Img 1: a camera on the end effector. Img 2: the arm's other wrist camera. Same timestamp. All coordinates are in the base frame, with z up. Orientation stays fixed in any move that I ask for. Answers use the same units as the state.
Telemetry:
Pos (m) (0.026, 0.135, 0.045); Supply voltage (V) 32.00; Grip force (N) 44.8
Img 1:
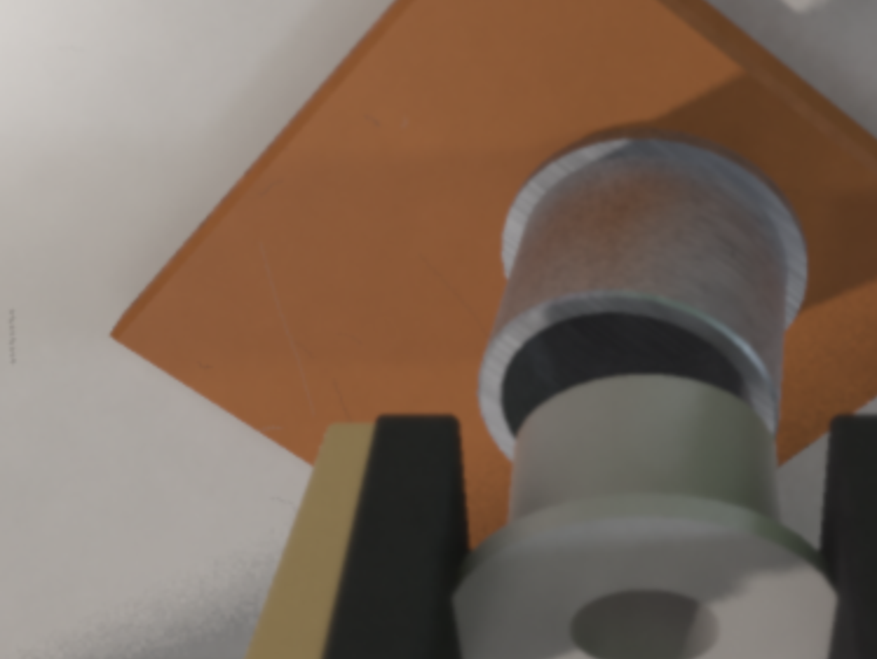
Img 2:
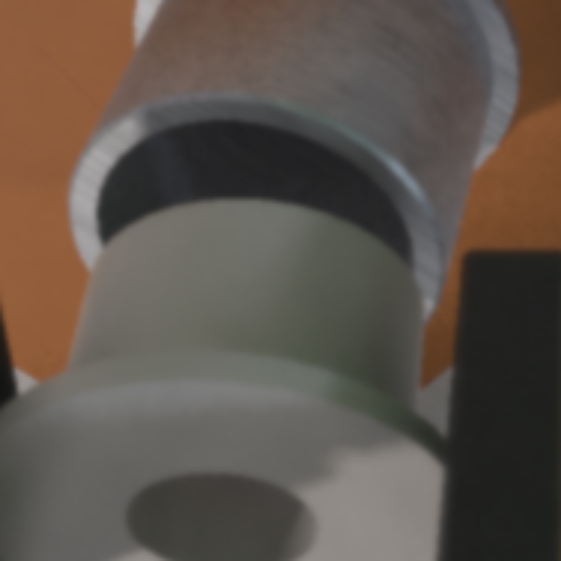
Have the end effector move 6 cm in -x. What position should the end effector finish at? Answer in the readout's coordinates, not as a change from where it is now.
(-0.034, 0.135, 0.045)
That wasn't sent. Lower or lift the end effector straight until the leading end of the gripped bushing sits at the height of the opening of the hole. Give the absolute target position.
(0.026, 0.135, 0.037)
